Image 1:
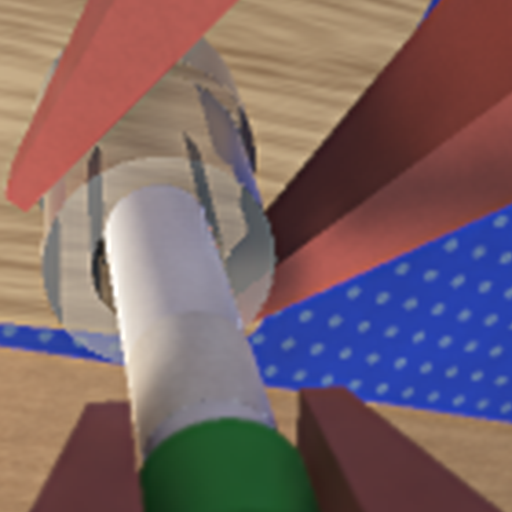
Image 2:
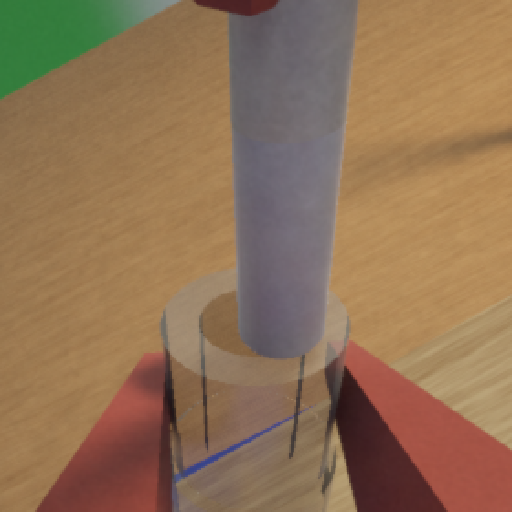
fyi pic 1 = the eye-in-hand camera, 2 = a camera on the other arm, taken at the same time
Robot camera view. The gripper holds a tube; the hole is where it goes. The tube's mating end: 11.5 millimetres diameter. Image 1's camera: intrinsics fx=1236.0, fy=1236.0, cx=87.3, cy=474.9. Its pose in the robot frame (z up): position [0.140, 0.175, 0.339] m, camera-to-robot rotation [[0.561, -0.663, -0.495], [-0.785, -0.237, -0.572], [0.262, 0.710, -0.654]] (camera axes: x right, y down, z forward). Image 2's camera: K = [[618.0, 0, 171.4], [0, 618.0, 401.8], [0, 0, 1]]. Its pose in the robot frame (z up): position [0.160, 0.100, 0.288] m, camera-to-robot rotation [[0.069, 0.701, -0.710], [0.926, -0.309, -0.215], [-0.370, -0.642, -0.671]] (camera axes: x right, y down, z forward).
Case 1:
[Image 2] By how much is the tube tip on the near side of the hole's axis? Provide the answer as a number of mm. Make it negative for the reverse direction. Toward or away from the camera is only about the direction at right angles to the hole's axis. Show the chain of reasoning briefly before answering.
Image 2: tip at (280, 332), hole at (253, 320)
Image 1: tip at (156, 230), hole at (158, 268)
Let g be the gap along the axis, d the offset away from image 2's camera, and s the offset to the right in image 2
s ≈ 3.8 mm
In image 2 it looks -1.6 mm out along the axis: 0.78 g + 0.62 d - 0.02 s = -1.6
In image 1 it looks 0.3 mm across the axis (right is positive): -0.82 d - 0.57 s = 0.3
Solving: g = 0.4 mm, d = -3.0 mm
Answer: 3.0

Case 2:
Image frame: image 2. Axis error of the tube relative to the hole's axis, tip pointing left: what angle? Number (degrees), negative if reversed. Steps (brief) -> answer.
Tip at (280, 332)
30 mm back along its center line: (288, 104)
If it were straight, that would be at (297, 100)
The difference has a component of 8.7 px left
At about 10.2 px/mm, that's 8.7 / 10.2 = 0.9 mm
Its tail end leans asin(0.9 / 30) = 2° that way, so its tip points right
Answer: -2

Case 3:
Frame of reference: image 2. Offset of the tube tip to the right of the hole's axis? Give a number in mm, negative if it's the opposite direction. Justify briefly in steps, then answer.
Tip at (280, 332), hole at (253, 320)
Gap along the axis ≈ 0.4 mm
Pushed straight in, it lands at (280, 334)
Its miss has a component of 28.0 px right
Scale that way ≈ 7.36 px/mm
Offset = 28.0 / 7.36 = 3.8 mm
Answer: 3.8

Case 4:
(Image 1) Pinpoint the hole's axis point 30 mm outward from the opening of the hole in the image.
(180, 416)

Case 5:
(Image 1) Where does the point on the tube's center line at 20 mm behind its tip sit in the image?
(178, 319)

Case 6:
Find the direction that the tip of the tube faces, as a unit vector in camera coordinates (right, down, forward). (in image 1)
[-0.06, -0.59, 0.80]

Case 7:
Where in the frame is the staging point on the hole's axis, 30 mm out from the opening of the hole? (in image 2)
(260, 94)

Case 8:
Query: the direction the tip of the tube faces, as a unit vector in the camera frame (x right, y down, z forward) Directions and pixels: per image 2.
[0.10, 0.67, 0.73]

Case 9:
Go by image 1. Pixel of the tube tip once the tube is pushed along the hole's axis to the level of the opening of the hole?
(155, 228)
